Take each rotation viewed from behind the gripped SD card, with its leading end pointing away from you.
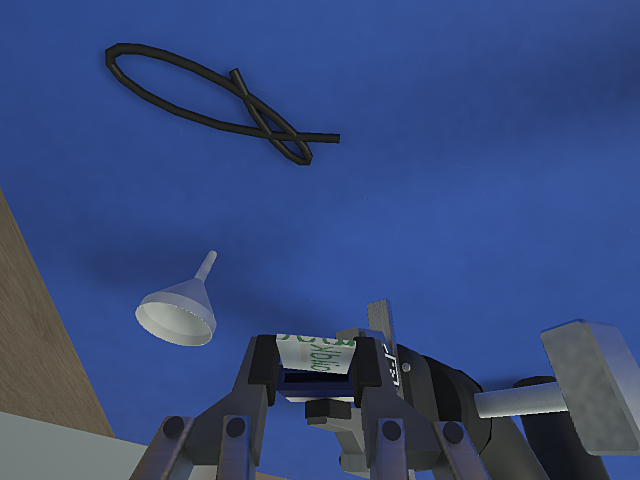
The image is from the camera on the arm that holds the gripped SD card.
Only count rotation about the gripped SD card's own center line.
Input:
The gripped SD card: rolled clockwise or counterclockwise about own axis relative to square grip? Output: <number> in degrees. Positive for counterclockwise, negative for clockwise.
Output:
-4
